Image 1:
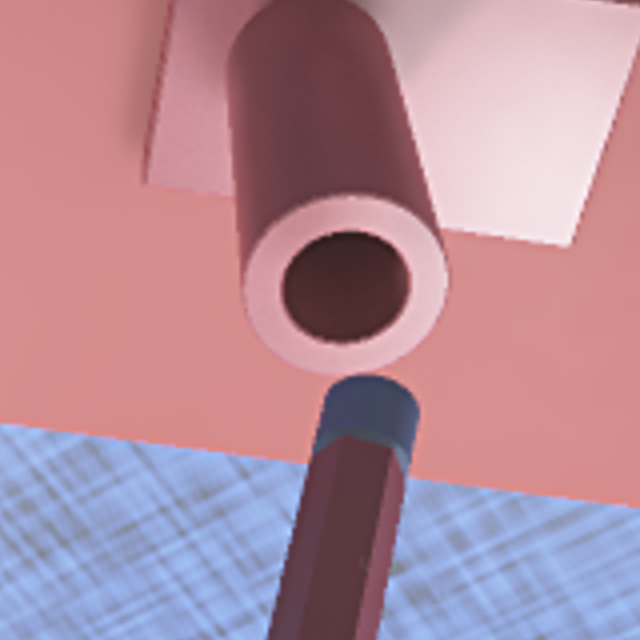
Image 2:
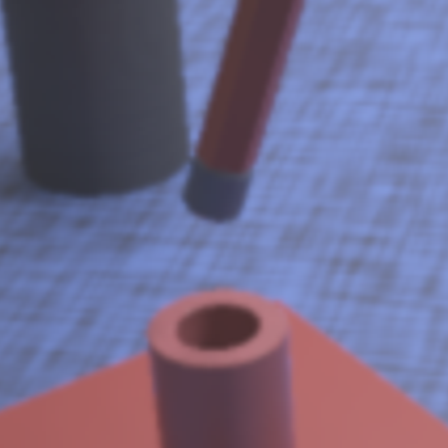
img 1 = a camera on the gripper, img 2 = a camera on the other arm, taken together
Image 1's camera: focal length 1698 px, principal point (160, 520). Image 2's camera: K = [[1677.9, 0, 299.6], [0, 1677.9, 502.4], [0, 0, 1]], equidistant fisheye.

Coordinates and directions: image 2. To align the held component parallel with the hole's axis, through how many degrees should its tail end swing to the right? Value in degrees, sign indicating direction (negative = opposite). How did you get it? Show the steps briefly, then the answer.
Leading end at (210, 209)
30 mm back along its center line: (254, 56)
If it were straight, that would be at (197, 49)
The difference has a component of 56.1 px to the right
At about 6.14 px/mm, that's 56.1 / 6.14 = 9.1 mm
Its tail end leans asin(9.1 / 30) = 18° that way, so its leading end points to the left
So: -18

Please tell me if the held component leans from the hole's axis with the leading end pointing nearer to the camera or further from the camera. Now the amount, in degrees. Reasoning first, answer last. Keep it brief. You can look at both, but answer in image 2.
If it were straight, the held component would be seen about 62° from end-on
It's seen about 60° from end-on
Its tail end leans 62 - 60 = 2° nearer to the camera, so its leading end points further from the camera
So: further, 2°

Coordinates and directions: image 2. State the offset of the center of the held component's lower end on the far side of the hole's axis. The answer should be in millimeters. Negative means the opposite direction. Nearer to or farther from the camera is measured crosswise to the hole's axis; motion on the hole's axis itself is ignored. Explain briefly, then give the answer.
Image 2: leading end at (210, 209), hole at (217, 326)
Image 1: leading end at (372, 402), hole at (345, 288)
Let g be the gap along the axis, d the offset away from image 2's camera, and s the offset to the right in image 2
s ≈ 0.6 mm
In image 2 it looks 20.2 mm out along the axis: 0.85 g + 0.53 d = 20.2
In image 1 it looks 0.8 mm across the axis (right is positive): 0.63 d - 0.78 s = 0.8
Solving: g = 22.5 mm, d = 2.0 mm
So: 2.0
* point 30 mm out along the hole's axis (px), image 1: (369, 427)
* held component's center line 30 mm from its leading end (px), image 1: (328, 610)
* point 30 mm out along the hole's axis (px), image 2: (204, 176)
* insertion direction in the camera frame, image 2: [0.04, 0.78, 0.62]
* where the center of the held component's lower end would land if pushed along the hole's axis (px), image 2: (219, 320)
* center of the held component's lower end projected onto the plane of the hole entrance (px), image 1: (354, 300)

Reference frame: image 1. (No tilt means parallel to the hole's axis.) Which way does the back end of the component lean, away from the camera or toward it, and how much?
Away from the camera, 9 degrees.
